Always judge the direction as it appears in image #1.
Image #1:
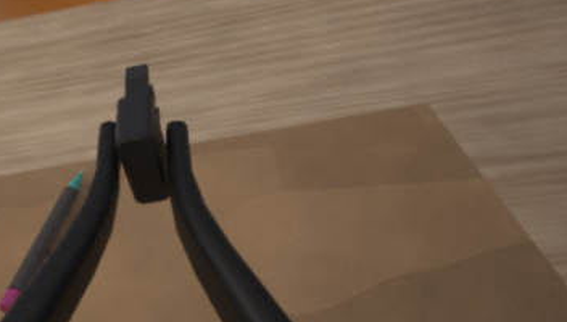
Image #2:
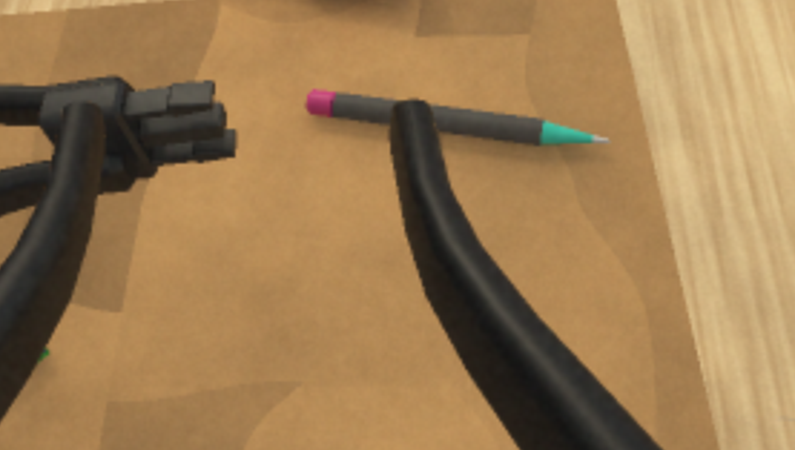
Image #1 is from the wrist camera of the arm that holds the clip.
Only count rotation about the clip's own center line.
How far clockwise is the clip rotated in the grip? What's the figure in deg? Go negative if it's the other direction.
-13
